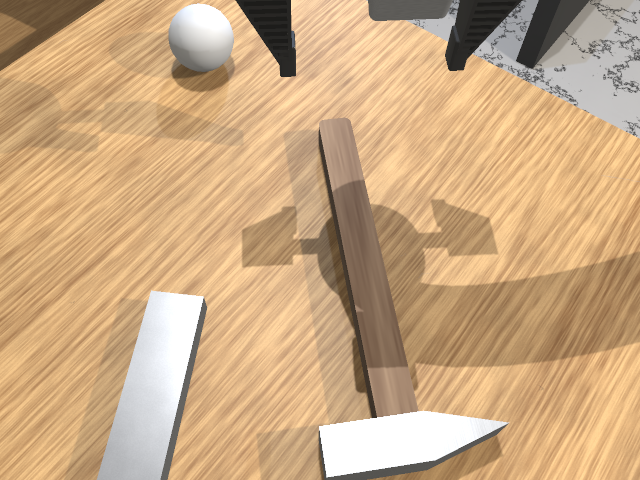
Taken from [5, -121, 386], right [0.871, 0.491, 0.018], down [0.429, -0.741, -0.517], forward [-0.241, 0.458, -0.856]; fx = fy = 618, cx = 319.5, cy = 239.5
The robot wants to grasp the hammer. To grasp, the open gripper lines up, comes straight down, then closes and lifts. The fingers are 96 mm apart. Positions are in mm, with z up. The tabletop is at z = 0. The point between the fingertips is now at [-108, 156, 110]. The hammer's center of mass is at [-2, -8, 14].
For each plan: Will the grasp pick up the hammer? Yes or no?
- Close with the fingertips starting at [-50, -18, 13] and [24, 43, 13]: Yes
